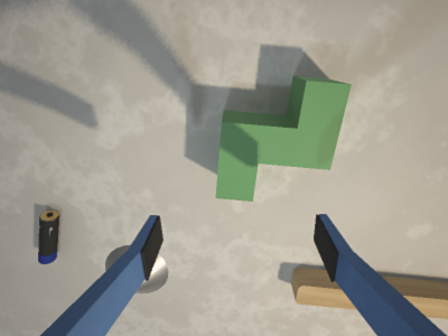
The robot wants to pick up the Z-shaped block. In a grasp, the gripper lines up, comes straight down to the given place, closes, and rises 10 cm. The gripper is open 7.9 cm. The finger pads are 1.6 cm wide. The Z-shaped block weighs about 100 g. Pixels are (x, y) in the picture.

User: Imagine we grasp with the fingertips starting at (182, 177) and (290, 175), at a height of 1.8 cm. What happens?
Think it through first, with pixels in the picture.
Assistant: Way in: clear.
The fingers overlap it by 1.4 cm from their tips.
Width at the pads: 2.7 cm
Once gripped, the pads press on it head-on.
Weight: about 100 g
Center of mass: (273, 138), 3.9 cm horizontally from the middle of where it's gripped
The pads can hold that.
Answer: It's held firmly, and lifts cleanly.
